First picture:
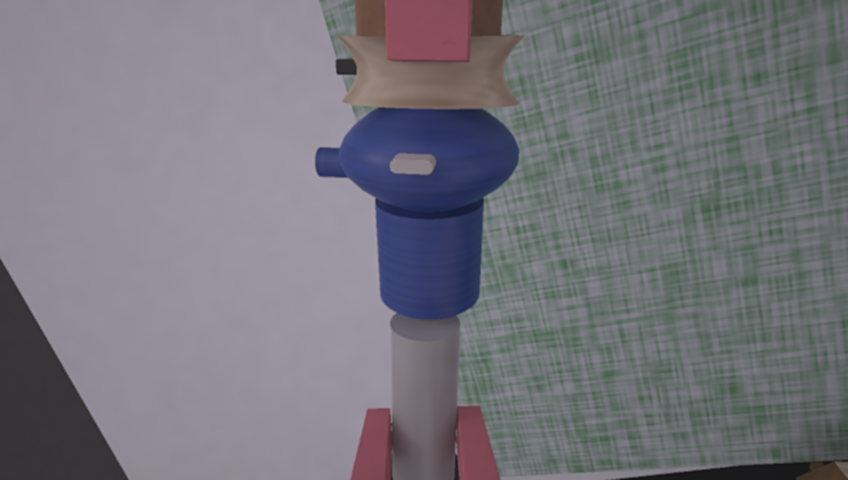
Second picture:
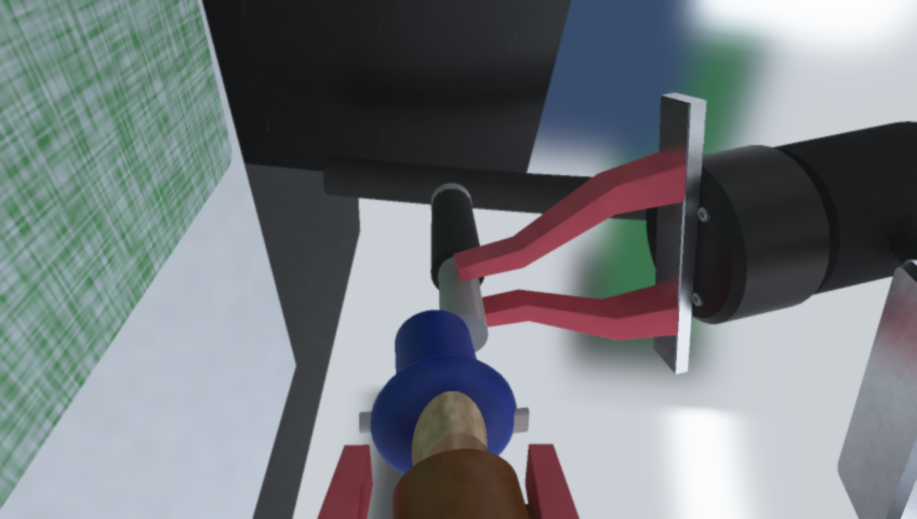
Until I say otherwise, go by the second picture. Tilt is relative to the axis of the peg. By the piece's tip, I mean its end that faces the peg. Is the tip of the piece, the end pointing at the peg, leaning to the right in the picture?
No
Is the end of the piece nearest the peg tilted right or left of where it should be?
left
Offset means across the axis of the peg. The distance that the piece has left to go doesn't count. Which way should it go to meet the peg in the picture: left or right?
Right
